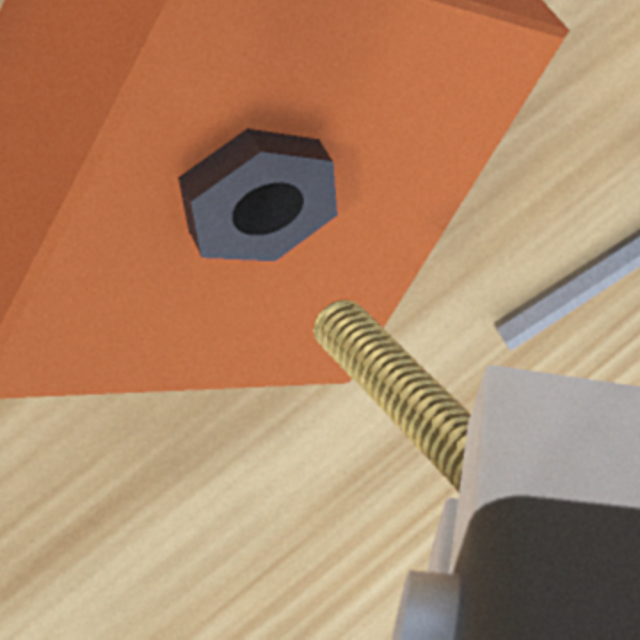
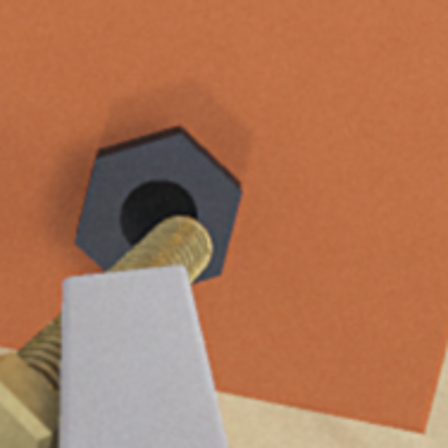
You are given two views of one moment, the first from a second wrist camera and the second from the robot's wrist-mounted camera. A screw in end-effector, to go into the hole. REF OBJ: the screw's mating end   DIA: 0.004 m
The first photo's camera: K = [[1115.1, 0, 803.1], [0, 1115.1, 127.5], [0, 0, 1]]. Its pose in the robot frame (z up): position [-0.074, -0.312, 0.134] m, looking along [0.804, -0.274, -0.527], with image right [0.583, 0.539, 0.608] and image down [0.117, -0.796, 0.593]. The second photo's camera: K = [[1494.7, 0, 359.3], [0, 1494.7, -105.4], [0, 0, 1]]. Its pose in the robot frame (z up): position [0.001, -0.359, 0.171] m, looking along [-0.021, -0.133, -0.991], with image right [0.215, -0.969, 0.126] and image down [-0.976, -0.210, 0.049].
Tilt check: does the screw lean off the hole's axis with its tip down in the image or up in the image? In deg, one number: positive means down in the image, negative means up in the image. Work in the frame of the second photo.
1

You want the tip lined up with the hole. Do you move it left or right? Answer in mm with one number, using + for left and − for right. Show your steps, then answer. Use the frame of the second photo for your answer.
Tip at (182, 246), hole at (158, 217)
Gap along the axis ≈ 11.8 mm
Pushed straight in, it lands at (180, 199)
Its miss has a component of 22.0 px right
Scale that way ≈ 14.26 px/mm
Offset = 22.0 / 14.26 = 1.5 mm
=> 1.5

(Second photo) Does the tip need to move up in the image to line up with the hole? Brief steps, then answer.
Tip at (182, 246), hole at (158, 217)
Gap along the axis ≈ 11.8 mm
Pushed straight in, it lands at (180, 199)
Its miss has a component of 18.0 px up in the image
Scale that way ≈ 13.98 px/mm
Offset = 18.0 / 13.98 = 1.3 mm
=> no

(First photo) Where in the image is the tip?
(337, 321)

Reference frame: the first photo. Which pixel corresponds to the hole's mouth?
(268, 209)

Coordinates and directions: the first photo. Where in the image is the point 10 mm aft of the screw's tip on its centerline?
(400, 386)

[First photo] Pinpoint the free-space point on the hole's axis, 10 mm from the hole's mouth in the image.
(315, 293)

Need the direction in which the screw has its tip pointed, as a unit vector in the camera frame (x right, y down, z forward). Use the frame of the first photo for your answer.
[-0.70, -0.35, 0.62]

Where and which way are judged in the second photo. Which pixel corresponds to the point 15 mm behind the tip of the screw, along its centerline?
(106, 321)

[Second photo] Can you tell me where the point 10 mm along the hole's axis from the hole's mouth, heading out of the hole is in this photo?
(157, 259)

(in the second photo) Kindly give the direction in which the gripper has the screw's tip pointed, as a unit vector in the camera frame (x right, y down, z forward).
[0.15, -0.03, 0.99]

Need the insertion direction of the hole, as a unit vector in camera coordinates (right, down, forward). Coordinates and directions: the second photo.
[-0.13, -0.05, 0.99]

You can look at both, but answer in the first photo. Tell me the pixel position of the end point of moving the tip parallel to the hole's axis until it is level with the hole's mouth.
(281, 222)
